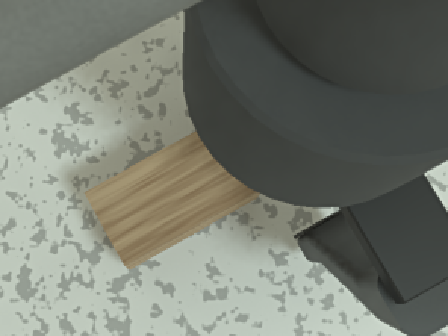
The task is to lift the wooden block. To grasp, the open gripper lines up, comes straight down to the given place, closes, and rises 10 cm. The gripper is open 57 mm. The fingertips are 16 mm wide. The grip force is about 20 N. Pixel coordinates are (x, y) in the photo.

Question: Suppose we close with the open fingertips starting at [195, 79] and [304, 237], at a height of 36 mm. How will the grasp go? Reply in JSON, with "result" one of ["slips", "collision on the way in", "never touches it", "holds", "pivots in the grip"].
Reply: {"result": "never touches it"}
